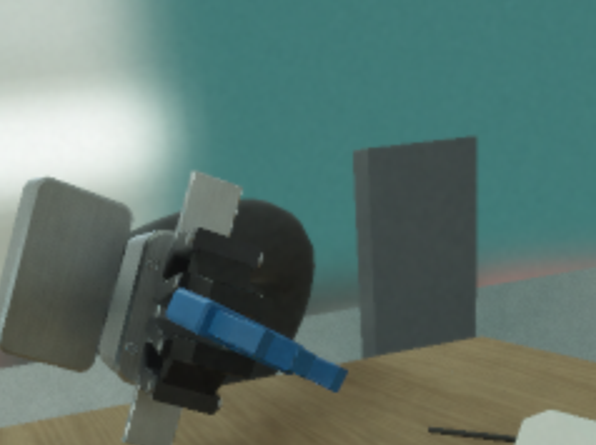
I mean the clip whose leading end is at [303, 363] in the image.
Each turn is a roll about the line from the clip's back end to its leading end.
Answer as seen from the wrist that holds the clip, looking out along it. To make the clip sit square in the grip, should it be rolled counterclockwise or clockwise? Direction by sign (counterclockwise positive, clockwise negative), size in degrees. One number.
-7
